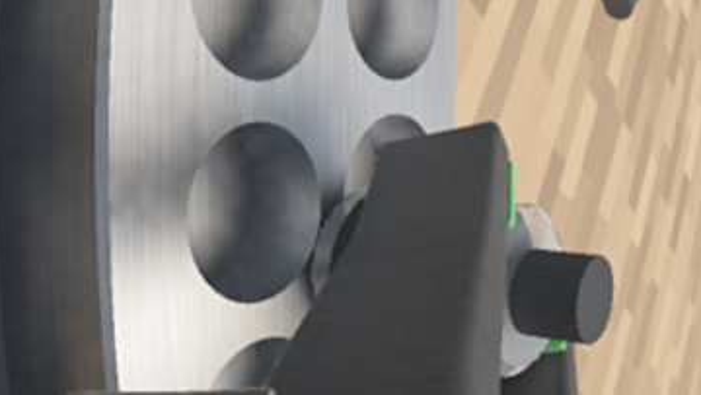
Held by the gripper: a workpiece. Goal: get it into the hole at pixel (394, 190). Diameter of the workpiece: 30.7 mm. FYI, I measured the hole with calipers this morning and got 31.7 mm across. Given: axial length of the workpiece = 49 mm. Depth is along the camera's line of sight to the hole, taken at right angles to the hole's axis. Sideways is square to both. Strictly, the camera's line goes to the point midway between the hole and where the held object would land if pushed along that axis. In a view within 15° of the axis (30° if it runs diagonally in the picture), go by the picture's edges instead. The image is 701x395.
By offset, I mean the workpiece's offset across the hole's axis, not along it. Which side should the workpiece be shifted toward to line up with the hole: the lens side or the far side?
the far side
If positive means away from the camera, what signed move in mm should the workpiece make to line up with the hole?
+9.4 mm
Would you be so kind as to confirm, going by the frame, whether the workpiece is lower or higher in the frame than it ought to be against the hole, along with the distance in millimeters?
Lower, 15.5 mm
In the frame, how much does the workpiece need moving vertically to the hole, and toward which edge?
15.5 mm, toward the top edge
